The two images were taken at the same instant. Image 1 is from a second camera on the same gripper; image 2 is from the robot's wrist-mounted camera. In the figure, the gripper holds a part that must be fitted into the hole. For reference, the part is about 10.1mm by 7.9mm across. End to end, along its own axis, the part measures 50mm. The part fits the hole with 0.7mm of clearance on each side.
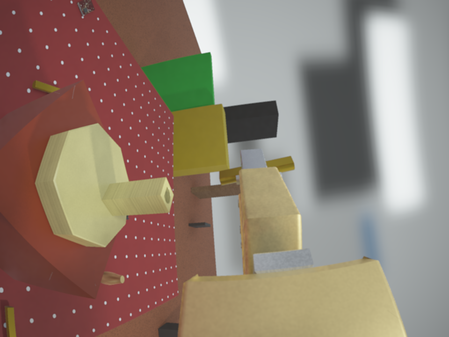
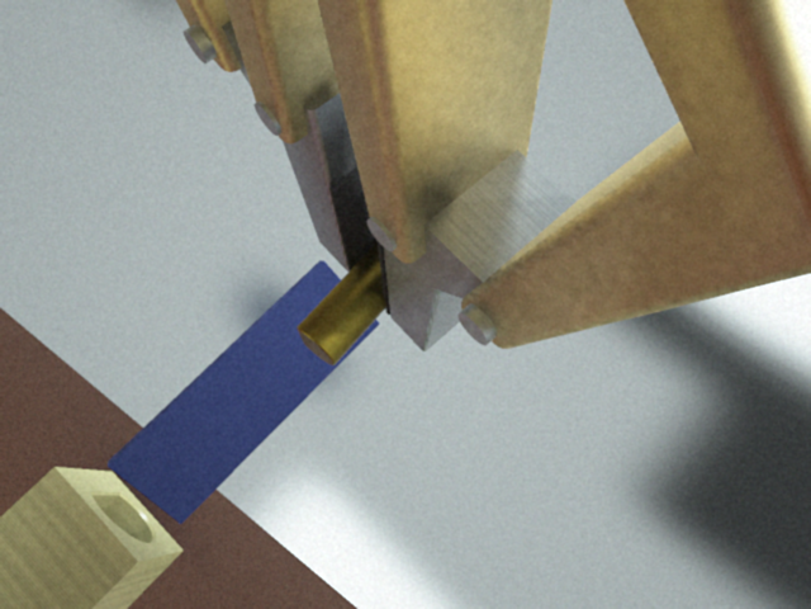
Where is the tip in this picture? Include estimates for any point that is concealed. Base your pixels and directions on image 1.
(220, 178)
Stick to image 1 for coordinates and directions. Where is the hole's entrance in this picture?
(167, 194)
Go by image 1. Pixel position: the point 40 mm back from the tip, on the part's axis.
(279, 165)
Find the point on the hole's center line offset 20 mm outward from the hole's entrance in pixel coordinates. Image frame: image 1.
(196, 192)
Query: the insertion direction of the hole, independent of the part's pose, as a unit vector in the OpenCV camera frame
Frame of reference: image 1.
[-0.98, 0.12, 0.13]
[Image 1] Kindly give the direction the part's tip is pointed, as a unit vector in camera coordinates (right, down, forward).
[-0.97, 0.21, 0.12]
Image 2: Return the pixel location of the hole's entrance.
(123, 511)
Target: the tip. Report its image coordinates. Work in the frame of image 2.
(312, 346)
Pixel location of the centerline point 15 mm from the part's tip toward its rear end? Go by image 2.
(369, 284)
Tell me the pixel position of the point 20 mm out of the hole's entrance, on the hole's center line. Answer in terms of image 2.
(229, 408)
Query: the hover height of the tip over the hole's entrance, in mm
35.6 mm
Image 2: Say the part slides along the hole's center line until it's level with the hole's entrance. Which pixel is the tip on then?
(149, 507)
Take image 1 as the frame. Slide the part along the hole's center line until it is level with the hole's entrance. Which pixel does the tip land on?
(170, 183)
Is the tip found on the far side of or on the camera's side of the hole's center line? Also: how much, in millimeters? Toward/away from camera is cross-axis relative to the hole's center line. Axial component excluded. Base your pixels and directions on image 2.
far side, 10.1 mm
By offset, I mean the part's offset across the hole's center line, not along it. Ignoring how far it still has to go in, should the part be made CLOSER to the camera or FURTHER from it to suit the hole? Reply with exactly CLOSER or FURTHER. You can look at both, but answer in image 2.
CLOSER
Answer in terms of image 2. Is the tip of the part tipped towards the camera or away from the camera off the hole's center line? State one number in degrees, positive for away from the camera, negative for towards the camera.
-5
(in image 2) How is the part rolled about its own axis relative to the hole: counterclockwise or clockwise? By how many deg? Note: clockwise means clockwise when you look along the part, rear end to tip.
clockwise, 3°
